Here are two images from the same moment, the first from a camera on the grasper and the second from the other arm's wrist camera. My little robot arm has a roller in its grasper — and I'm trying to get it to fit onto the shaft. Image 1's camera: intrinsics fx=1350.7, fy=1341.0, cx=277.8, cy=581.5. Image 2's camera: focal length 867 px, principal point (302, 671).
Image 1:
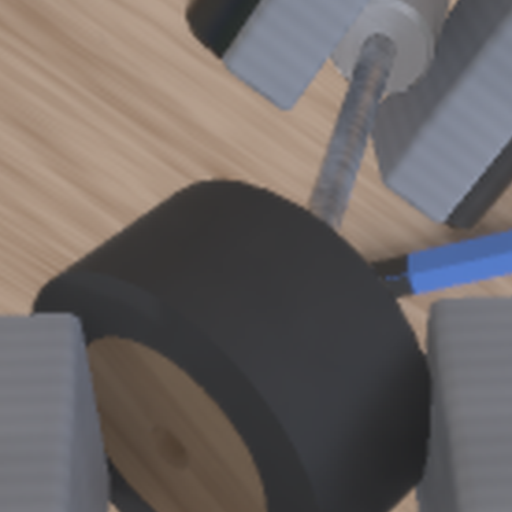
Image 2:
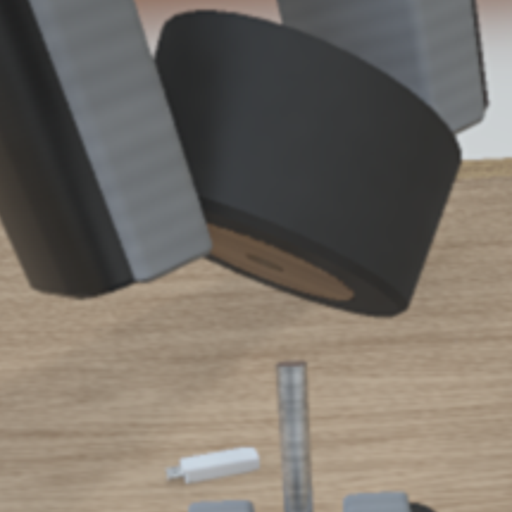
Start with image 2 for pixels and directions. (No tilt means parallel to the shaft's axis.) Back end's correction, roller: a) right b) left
b
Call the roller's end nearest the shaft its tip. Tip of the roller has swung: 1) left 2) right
1
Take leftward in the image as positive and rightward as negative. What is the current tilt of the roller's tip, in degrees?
23°
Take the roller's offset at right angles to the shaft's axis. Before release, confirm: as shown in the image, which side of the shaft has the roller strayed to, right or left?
Left
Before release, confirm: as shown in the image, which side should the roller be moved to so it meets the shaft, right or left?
Right
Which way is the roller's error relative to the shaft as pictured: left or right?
Left
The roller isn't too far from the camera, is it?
Yes, it is.
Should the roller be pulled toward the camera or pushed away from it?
pulled
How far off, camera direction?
3 mm too far from the camera.
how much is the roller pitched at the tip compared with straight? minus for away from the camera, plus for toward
+15°
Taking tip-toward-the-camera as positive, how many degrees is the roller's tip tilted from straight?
15 degrees
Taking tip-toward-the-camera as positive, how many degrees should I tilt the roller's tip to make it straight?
-15 degrees
